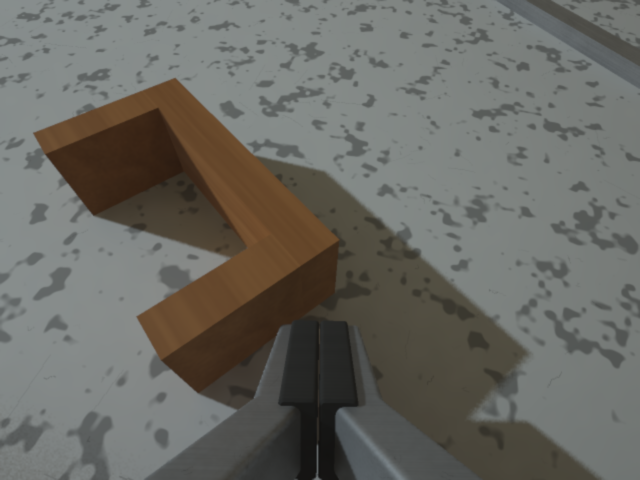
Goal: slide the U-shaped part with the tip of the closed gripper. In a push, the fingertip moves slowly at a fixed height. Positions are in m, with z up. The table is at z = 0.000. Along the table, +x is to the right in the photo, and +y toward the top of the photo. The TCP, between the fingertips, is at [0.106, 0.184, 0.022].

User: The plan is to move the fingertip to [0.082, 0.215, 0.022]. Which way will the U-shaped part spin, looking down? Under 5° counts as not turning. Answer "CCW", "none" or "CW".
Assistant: none

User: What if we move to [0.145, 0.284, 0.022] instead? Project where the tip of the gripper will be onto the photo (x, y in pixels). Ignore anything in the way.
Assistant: [411, 117]

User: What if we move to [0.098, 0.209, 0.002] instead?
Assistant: [296, 300]
